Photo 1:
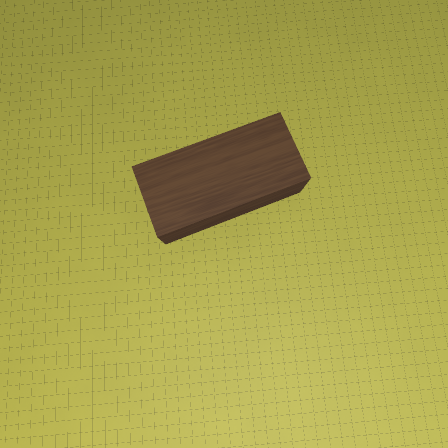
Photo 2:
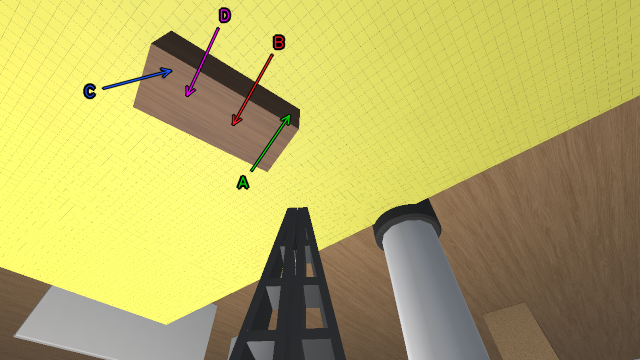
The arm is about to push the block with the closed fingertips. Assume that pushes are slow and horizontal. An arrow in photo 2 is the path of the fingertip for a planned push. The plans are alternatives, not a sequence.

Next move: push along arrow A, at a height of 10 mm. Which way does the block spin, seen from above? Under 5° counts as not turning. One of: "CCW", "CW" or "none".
CCW

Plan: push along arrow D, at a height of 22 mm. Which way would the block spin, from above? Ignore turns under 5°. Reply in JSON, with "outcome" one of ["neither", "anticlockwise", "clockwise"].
{"outcome": "anticlockwise"}
